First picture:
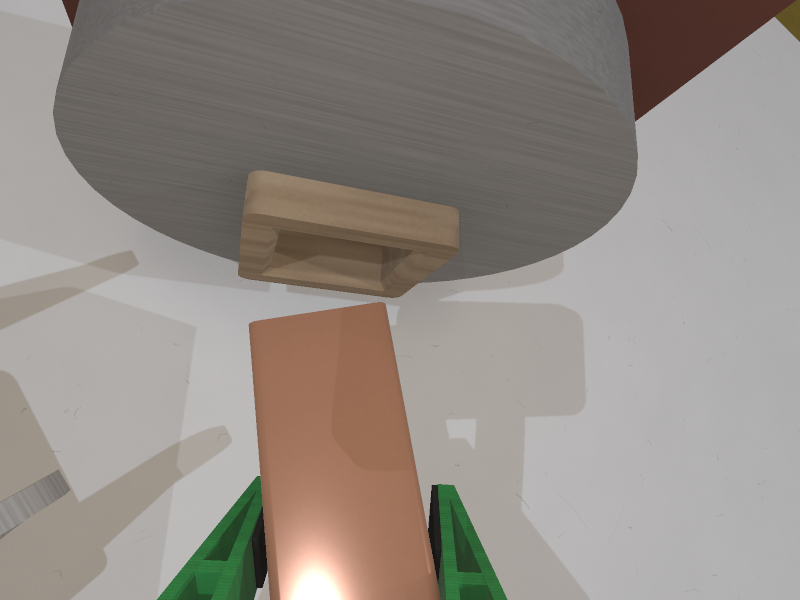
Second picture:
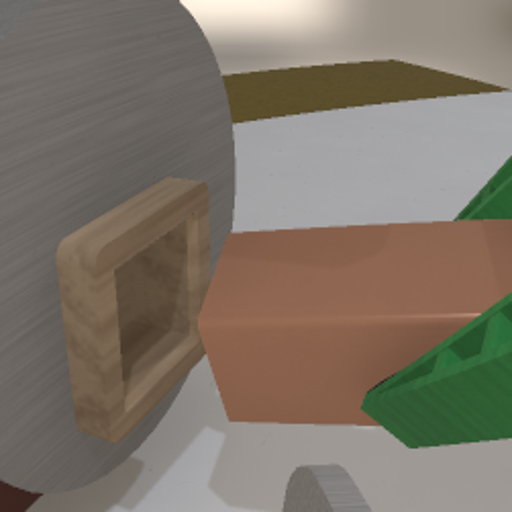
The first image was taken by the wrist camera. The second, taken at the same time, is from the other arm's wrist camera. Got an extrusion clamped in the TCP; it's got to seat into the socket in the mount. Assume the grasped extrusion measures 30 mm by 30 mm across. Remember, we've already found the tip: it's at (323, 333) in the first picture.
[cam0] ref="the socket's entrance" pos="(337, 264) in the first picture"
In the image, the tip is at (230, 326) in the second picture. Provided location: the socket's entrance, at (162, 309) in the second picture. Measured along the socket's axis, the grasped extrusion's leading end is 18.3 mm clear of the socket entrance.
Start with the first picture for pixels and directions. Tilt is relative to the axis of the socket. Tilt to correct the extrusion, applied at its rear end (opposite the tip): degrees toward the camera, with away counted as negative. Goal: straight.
-8°
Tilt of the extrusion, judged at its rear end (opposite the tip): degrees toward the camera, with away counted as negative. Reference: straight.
8°
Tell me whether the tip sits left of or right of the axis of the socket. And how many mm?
2 mm left
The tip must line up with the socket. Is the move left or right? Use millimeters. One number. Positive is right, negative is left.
2
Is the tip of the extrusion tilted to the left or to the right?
The tip is tilted to the left.
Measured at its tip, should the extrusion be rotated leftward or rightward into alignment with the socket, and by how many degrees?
Rightward, 12°
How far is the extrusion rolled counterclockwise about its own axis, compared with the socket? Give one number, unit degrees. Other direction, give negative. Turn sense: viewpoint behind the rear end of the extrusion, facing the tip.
15
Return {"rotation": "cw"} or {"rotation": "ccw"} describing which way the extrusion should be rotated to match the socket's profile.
{"rotation": "cw"}
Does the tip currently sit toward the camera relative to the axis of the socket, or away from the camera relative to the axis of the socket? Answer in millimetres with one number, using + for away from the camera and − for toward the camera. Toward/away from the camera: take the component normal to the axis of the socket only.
-2
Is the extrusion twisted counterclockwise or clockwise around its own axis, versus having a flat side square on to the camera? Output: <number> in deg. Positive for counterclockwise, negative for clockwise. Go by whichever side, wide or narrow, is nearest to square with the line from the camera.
3
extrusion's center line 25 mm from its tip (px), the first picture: (337, 438)
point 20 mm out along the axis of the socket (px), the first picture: (331, 342)
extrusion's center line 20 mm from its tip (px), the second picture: (322, 325)
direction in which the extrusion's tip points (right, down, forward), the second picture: [-0.87, 0.01, 0.49]
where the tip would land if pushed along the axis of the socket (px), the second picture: (157, 308)
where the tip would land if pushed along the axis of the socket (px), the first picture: (329, 261)
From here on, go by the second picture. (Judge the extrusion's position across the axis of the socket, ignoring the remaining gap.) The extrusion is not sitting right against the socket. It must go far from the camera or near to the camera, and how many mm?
Far from the camera, by 3 mm.
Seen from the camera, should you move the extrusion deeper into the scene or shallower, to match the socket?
Deeper
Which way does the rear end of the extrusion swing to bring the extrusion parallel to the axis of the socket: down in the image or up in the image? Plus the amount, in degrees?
14° down
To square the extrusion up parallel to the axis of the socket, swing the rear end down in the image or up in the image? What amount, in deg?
14° down
